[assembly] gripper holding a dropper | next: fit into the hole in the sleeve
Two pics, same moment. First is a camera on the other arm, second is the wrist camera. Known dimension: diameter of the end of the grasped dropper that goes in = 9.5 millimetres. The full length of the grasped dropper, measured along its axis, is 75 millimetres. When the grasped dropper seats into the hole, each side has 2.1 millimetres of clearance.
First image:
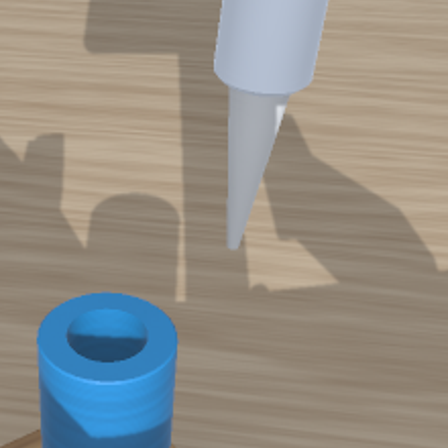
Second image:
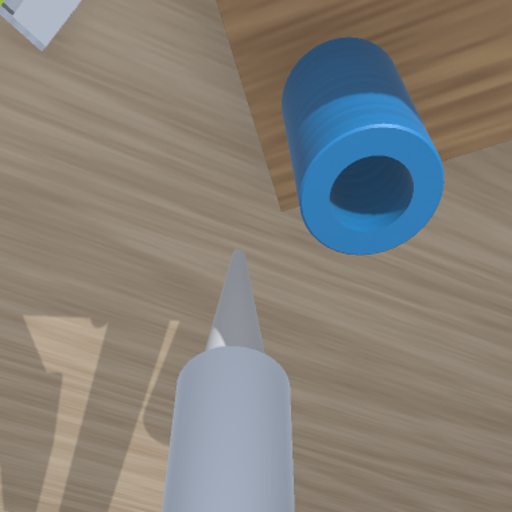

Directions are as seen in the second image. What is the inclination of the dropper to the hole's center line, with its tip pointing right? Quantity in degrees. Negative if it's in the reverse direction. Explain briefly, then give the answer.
Tip at (238, 254)
30 mm back along its center line: (233, 383)
If it were straight, that would be at (246, 382)
The difference has a component of 13.2 px left
At about 7.73 px/mm, that's 13.2 / 7.73 = 1.7 mm
Its back end leans asin(1.7 / 30) = 3° that way, so its tip points right
=> 3
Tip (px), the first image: (232, 246)
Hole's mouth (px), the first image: (107, 334)
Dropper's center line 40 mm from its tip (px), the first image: (272, 14)
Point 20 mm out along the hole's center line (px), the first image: (108, 237)
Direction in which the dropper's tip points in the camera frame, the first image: [-0.03, 0.78, 0.62]
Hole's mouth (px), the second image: (371, 195)
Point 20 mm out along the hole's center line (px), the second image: (393, 262)
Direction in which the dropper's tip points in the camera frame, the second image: [0.07, -0.71, 0.70]
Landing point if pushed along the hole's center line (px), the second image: (236, 214)
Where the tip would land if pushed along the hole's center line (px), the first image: (226, 302)

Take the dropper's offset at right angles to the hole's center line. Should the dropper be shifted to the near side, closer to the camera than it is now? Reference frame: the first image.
Yes
